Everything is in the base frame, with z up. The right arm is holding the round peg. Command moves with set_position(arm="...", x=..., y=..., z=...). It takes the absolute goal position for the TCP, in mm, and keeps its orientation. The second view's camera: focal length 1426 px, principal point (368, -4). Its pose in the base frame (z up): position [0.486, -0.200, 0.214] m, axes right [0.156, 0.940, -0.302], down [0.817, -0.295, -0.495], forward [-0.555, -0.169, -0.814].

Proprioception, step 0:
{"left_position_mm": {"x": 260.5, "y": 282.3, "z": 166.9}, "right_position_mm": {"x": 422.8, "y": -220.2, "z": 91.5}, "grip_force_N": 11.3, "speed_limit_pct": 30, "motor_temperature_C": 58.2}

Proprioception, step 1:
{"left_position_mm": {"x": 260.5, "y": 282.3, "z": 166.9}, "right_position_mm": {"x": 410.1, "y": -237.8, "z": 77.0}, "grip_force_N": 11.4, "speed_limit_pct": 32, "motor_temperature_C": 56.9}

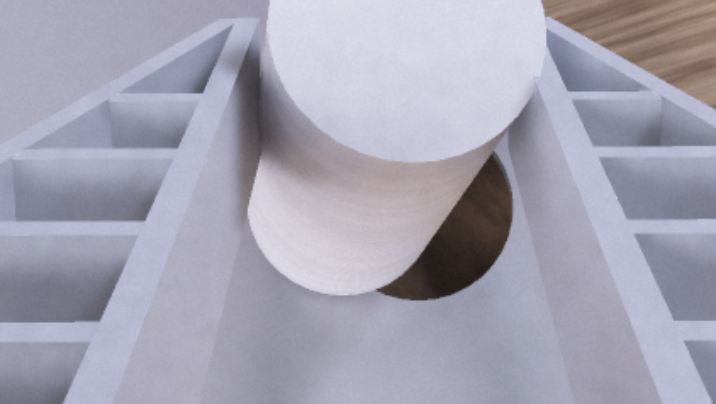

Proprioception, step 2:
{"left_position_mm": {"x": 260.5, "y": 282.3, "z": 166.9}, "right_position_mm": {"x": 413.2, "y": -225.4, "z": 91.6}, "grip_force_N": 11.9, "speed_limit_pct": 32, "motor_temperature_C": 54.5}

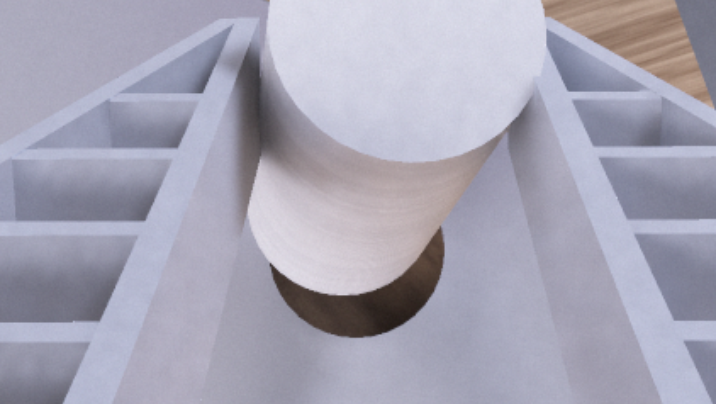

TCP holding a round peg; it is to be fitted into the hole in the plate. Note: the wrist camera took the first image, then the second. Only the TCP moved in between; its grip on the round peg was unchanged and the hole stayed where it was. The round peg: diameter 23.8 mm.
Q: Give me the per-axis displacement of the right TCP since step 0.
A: {"x": -9.6, "y": -5.2, "z": 0.1}
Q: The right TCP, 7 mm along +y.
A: set_position(arm="right", x=413.2, y=-218.4, z=91.6)
